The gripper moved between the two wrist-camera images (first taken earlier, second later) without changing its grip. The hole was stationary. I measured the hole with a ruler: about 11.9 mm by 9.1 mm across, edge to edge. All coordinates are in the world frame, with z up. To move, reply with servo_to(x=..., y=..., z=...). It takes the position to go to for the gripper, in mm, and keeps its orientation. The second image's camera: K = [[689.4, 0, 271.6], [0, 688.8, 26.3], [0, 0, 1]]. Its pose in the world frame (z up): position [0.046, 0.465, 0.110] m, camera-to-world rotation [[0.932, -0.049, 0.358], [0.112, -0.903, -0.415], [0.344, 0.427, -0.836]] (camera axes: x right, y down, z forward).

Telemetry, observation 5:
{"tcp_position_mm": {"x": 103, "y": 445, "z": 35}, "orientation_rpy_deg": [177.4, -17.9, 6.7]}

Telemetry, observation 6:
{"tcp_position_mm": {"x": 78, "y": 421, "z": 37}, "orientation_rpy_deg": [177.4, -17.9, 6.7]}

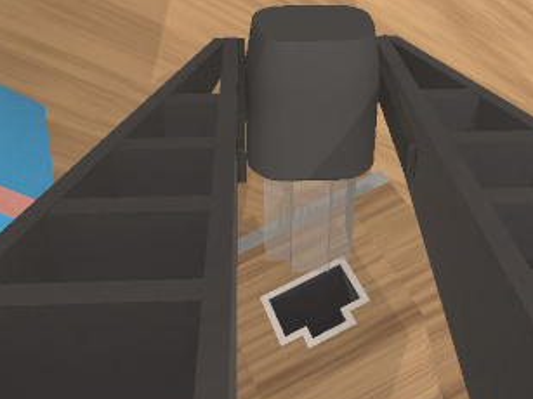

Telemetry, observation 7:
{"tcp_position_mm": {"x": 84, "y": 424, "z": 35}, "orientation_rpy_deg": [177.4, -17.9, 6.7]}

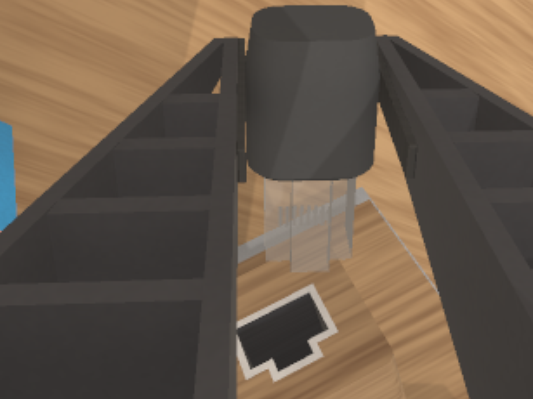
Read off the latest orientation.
[177.4, -17.9, 6.7]
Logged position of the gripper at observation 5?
{"x": 103, "y": 445, "z": 35}
